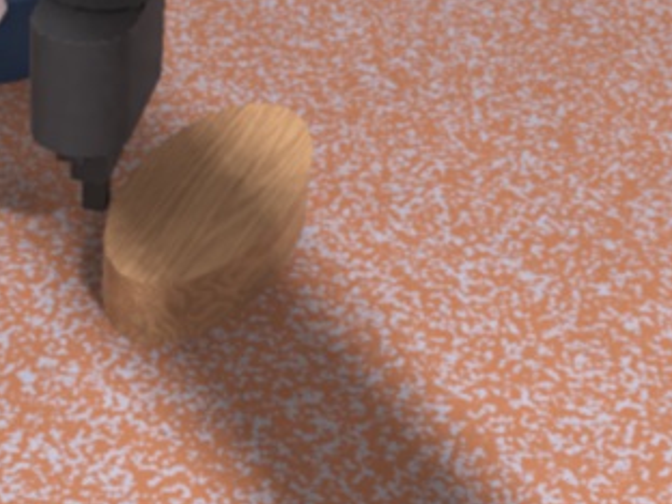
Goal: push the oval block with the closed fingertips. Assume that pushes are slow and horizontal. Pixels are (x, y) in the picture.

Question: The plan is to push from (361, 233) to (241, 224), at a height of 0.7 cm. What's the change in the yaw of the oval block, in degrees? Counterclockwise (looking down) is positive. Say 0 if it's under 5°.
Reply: 7
